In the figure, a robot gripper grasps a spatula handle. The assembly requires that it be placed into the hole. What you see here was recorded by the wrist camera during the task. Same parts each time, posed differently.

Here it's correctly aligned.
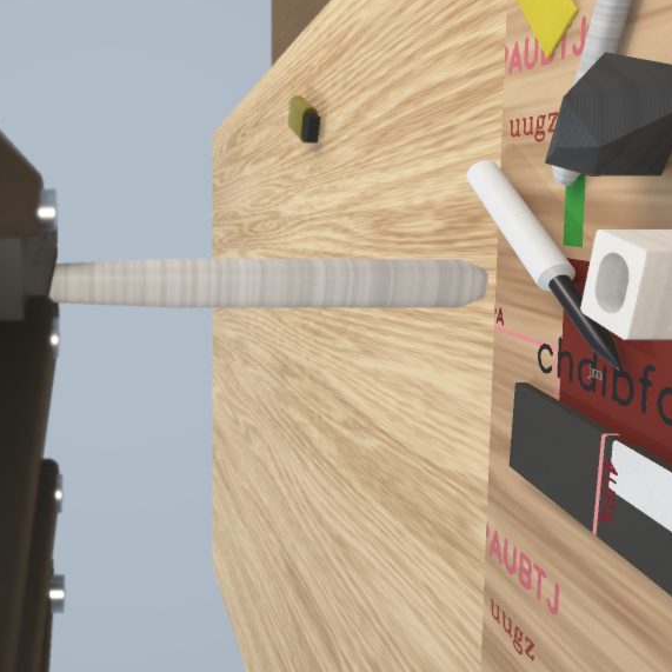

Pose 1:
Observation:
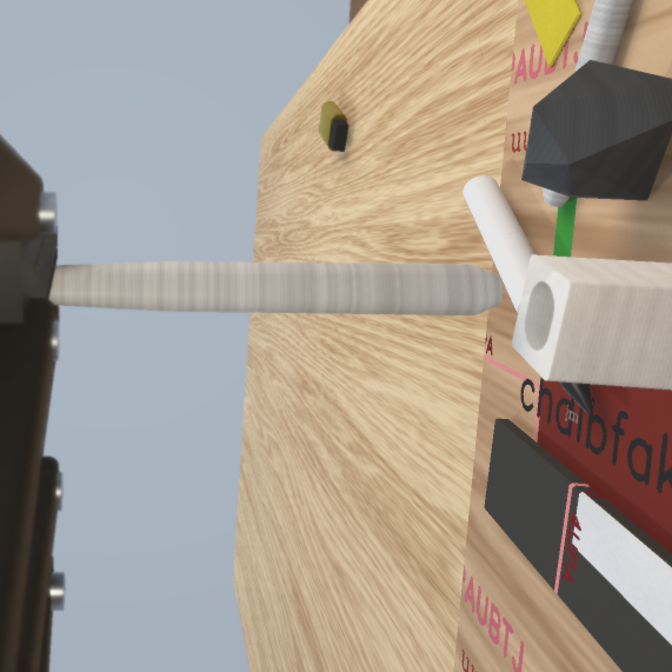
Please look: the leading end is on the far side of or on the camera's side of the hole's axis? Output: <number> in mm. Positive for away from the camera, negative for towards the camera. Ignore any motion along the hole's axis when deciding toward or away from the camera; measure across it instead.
8.9
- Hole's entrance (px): (539, 315)
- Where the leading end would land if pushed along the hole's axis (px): (514, 291)
